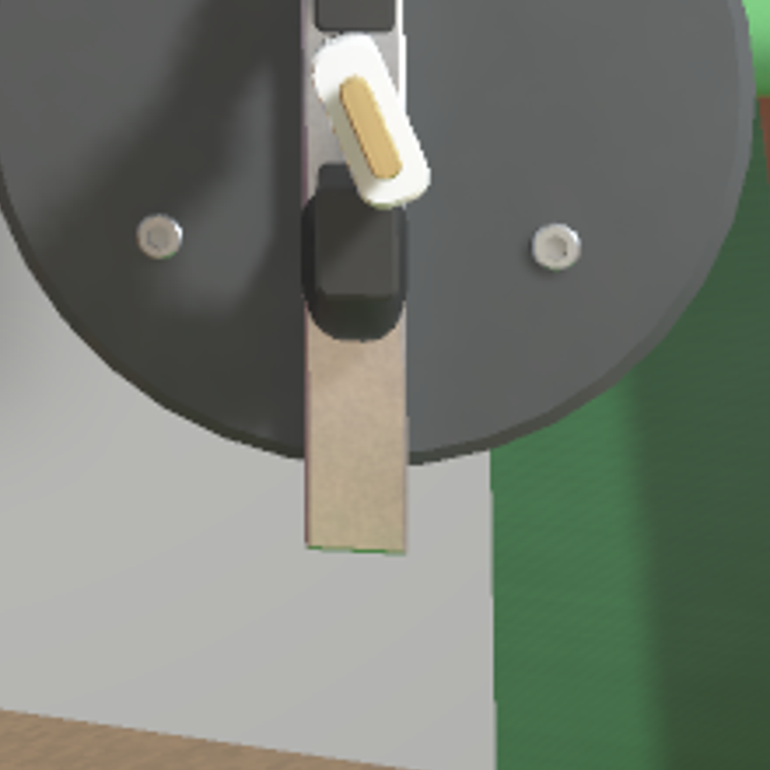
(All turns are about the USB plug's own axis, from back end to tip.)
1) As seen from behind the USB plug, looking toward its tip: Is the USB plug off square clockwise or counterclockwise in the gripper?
clockwise
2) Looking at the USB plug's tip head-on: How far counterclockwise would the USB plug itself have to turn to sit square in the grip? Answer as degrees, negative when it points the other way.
-22.4
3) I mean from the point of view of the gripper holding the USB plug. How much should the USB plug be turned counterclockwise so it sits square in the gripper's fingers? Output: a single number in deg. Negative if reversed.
22.4
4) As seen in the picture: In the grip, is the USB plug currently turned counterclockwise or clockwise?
counterclockwise
